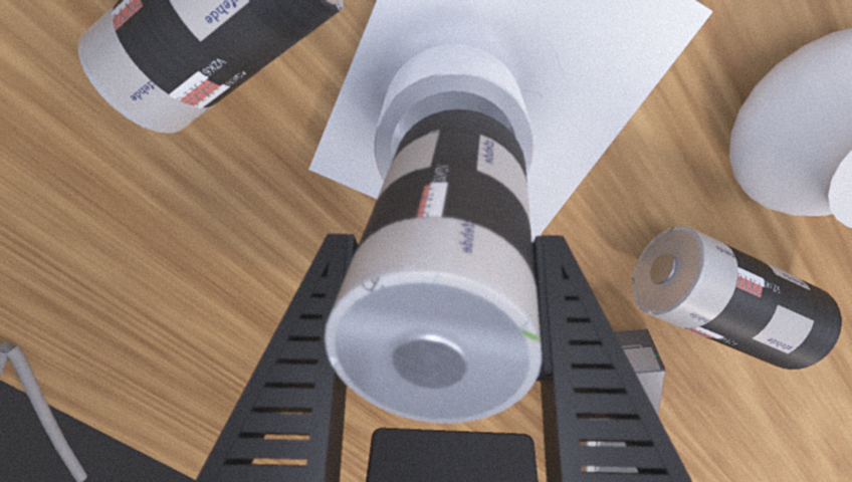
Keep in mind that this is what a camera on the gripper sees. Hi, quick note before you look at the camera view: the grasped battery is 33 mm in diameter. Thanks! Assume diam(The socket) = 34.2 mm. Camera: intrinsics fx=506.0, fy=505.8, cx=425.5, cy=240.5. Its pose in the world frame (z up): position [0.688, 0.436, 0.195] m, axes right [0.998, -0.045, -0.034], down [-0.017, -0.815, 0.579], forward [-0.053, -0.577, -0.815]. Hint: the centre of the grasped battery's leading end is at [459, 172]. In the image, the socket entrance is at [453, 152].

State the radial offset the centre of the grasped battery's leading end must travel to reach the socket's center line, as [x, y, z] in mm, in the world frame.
[-1.2, -0.9, 0.0]
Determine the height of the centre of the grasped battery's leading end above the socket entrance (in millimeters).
13.1 mm
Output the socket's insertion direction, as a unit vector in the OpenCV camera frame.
[0.03, -0.58, 0.81]
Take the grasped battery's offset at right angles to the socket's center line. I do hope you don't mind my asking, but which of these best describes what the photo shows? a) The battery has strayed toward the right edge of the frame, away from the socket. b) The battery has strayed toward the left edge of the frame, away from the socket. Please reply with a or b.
a
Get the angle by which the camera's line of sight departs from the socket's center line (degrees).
26°
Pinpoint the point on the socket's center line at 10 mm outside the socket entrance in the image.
[454, 169]
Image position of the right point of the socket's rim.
[516, 150]
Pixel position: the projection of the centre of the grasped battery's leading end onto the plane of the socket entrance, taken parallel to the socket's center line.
[458, 149]
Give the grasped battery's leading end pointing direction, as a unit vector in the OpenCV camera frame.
[0.12, -0.57, 0.81]
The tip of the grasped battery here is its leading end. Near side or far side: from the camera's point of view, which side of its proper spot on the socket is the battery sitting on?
Near side
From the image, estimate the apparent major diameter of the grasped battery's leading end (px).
132 px
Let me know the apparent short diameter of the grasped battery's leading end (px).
118 px
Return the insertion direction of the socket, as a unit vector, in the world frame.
[0.00, 0.00, -1.00]
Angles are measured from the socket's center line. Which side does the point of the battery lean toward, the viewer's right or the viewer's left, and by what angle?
The viewer's right, 5°
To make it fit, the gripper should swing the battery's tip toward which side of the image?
Left
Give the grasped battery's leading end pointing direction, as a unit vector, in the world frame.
[0.09, -0.01, -1.00]
